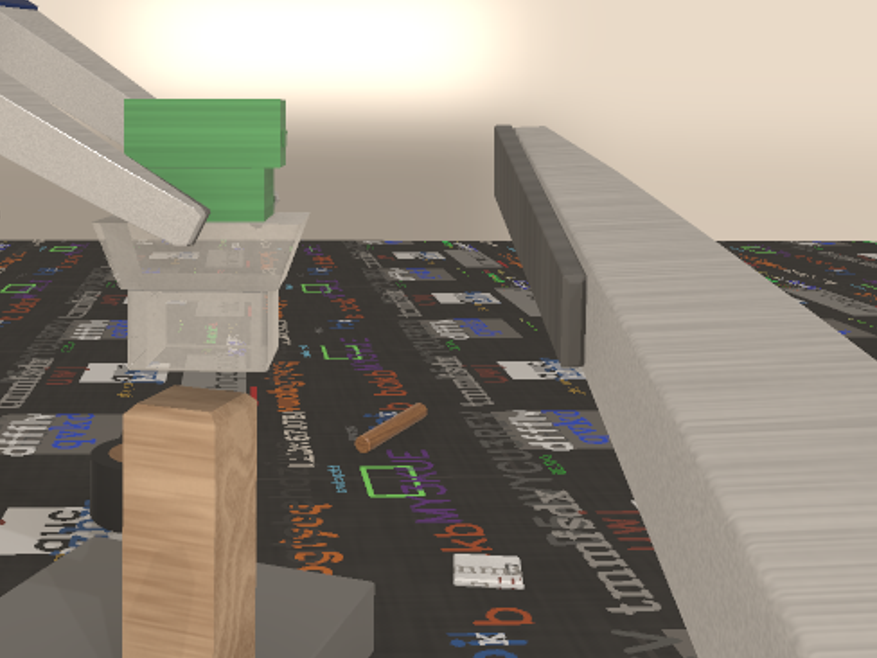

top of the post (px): (191, 398)
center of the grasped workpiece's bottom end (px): (206, 357)
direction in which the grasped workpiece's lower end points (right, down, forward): [0.00, 1.00, 0.00]
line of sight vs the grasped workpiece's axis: 79°
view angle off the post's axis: 75°
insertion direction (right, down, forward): [-0.01, 1.00, 0.02]
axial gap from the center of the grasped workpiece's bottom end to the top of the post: 8.6 mm
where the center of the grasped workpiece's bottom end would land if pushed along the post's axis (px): (206, 397)
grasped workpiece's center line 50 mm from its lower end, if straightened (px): (208, 122)

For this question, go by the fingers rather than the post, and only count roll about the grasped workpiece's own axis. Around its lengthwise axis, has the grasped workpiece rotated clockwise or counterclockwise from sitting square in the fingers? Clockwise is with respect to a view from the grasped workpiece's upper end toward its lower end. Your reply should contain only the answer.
counterclockwise

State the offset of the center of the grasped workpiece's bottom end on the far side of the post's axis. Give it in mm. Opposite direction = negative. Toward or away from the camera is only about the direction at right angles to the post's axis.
0.0

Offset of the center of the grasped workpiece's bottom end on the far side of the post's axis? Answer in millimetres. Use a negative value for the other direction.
0.0

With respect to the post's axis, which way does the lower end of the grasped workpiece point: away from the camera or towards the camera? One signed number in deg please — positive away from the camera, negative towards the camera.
-1

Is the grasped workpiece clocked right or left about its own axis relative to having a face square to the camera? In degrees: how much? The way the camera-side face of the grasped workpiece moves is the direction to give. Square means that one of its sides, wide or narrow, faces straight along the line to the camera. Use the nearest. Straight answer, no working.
left, 8°

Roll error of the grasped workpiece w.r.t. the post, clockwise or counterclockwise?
counterclockwise
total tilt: 1°
